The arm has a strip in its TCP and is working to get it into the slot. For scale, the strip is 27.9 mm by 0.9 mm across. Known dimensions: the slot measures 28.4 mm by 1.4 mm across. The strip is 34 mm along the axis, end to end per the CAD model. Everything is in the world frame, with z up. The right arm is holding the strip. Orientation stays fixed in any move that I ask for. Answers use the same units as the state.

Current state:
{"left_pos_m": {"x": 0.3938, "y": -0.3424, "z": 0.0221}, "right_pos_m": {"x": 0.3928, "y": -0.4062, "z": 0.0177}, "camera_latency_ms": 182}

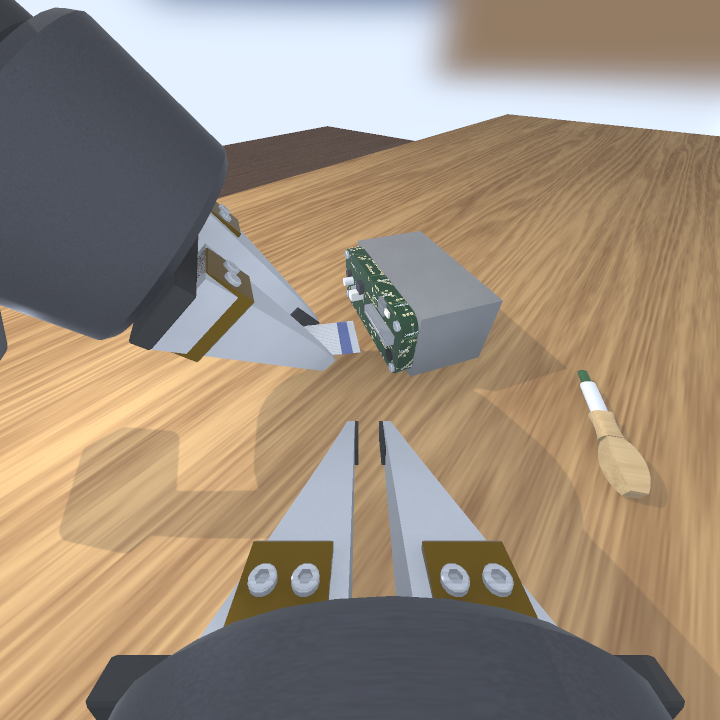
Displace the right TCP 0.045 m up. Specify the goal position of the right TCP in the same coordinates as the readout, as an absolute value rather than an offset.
{"x": 0.3928, "y": -0.4062, "z": 0.0627}
